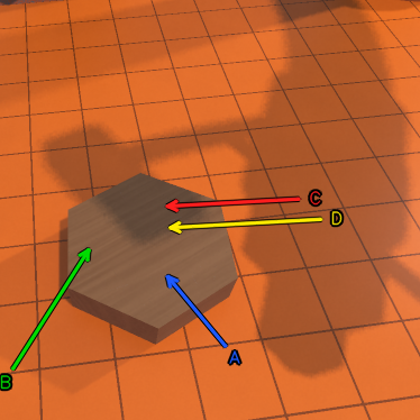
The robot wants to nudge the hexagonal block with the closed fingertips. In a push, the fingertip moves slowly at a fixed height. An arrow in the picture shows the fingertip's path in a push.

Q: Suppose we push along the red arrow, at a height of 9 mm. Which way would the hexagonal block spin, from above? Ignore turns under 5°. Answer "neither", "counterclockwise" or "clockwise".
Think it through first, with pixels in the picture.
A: The push goes from [298, 199] to [167, 206].
In the picture, it goes mostly left.
The center of mass is at [147, 252].
The push's line passes above the center of mass.
Pushing left, above the center of mass, turns it counterclockwise.
Answer: counterclockwise
